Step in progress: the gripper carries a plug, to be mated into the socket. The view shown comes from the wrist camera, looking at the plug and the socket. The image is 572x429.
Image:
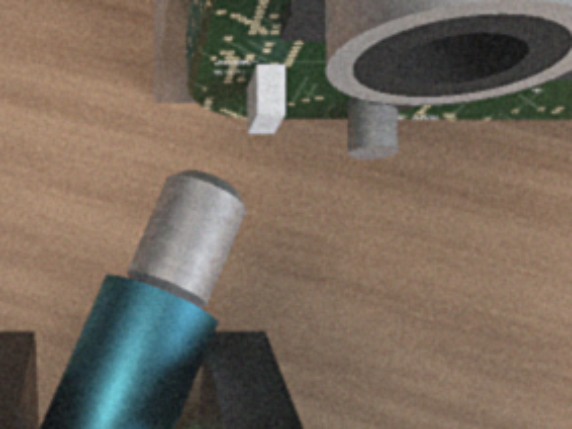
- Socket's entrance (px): [458, 59]
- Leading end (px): [210, 183]
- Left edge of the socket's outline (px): [391, 65]
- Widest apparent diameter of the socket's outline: 139 px
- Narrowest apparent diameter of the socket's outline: 48 px
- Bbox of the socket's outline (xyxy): [391, 32, 529, 83]
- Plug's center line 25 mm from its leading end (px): [121, 393]
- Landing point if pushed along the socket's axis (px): [210, 171]
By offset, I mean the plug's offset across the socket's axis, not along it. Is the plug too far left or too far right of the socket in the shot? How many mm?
Left, 22 mm
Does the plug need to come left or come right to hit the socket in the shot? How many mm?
Right, 22 mm
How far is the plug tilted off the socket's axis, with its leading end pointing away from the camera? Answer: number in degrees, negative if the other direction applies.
+6
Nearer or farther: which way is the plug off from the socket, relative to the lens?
Farther
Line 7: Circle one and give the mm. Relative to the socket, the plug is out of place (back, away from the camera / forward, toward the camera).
Back, away from the camera, 26 mm
